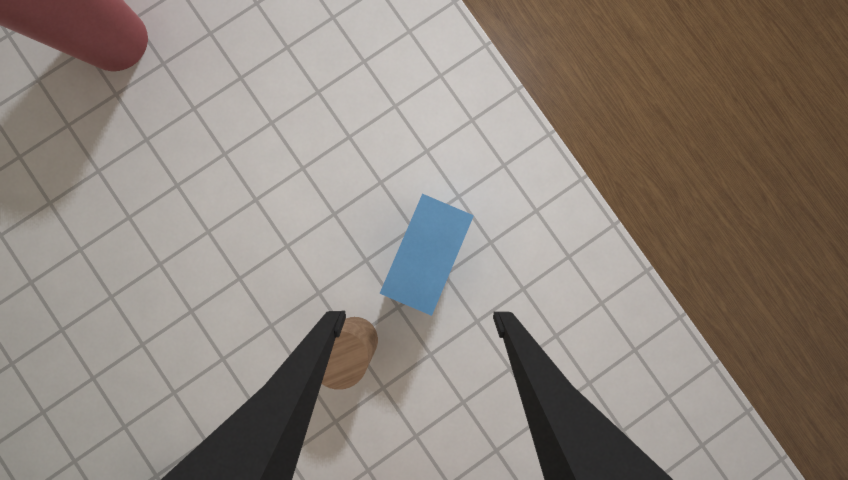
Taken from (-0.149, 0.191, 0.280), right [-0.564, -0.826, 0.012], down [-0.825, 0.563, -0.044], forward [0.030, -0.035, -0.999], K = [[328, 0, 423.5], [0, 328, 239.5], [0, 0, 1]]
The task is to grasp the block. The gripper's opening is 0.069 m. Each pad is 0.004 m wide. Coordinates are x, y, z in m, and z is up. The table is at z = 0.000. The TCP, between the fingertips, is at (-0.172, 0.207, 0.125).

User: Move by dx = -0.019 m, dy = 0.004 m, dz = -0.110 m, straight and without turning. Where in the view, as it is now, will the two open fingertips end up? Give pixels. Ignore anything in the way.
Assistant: (386, 311) and (472, 312)

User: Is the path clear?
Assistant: No.

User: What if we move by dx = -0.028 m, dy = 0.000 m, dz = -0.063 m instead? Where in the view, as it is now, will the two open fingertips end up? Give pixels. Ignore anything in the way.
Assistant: (391, 332) and (496, 333)

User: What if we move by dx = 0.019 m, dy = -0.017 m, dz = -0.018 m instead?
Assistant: (360, 258) and (490, 259)
